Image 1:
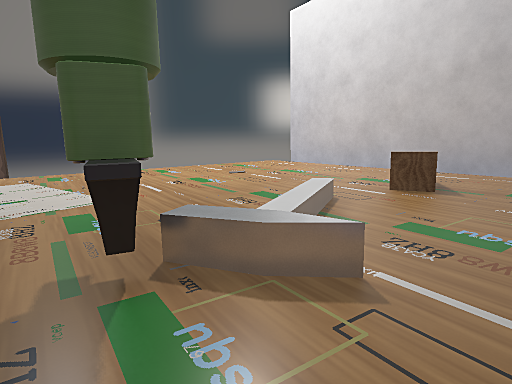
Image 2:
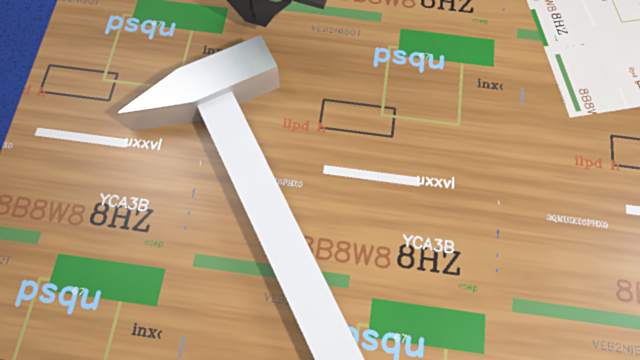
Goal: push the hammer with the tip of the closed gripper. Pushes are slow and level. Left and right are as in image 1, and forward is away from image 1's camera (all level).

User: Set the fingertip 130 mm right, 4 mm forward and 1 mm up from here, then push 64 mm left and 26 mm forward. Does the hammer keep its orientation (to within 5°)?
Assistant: Yes
